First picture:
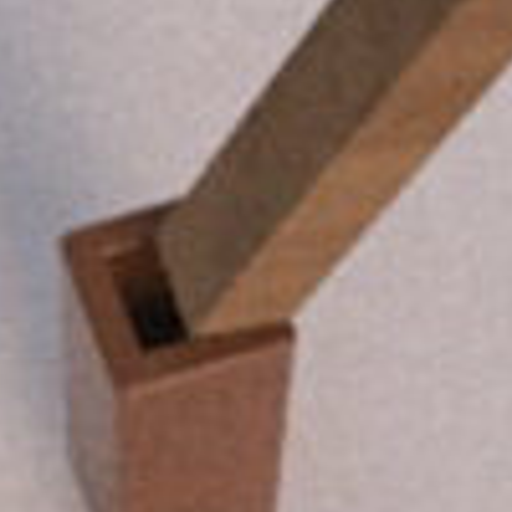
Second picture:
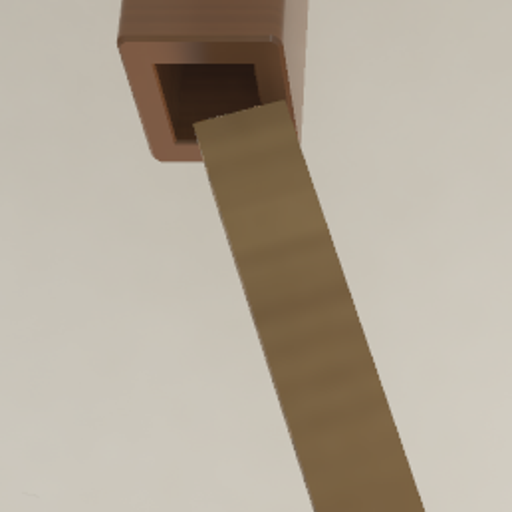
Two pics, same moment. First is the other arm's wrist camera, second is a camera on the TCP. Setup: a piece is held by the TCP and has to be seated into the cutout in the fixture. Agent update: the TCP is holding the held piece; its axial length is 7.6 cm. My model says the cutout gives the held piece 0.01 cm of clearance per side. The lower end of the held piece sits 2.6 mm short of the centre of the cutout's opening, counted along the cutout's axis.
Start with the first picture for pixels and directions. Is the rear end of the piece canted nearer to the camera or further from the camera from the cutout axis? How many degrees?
Further, 2 degrees
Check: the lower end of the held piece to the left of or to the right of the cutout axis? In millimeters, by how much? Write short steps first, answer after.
Leading end at (221, 279), cutout at (177, 286)
Gap along the axis ≈ 2.6 mm
Pushed straight in, it lands at (220, 294)
Its miss has a component of 43.3 px to the right
Scale that way ≈ 13.34 px/mm
Offset = 43.3 / 13.34 = 3.2 mm
So: Right, 3.2 mm
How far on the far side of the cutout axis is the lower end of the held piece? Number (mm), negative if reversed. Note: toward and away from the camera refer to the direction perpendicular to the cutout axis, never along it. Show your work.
The first picture: leading end at (221, 279), cutout at (177, 286)
The second picture: leading end at (245, 142), cutout at (213, 105)
Let g be the gap along the axis, d the offset away from the first picture's camera, and s the offset to the right in the first picture
s ≈ 3.2 mm
In the first picture it looks 0.6 mm out along the axis: 0.44 g + 0.9 d - 0.01 s = 0.6
In the second picture it looks 2.5 mm out along the axis: 0.71 g - 0.7 d + 0.09 s = 2.5
Solving: g = 2.6 mm, d = -0.6 mm
So: -0.6
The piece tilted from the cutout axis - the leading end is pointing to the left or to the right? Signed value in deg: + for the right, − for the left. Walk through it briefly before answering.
Leading end at (221, 279)
30 mm back along its center line: (377, 83)
If it were straight, that would be at (234, 79)
The difference has a component of 144.3 px to the right
At about 15.08 px/mm, that's 144.3 / 15.08 = 9.6 mm
Its rear end leans asin(9.6 / 30) = 19° that way, so its leading end points to the left
So: -19
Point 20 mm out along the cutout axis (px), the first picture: (182, 160)
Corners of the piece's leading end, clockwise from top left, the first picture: (153, 237), (253, 220), (289, 321), (189, 339)
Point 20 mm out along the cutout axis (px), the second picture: (198, 287)
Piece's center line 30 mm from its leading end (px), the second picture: (338, 425)
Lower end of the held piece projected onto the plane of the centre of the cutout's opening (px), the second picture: (246, 120)
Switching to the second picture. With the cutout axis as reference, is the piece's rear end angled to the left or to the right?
Right
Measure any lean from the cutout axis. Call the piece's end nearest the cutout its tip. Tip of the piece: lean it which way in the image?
Right
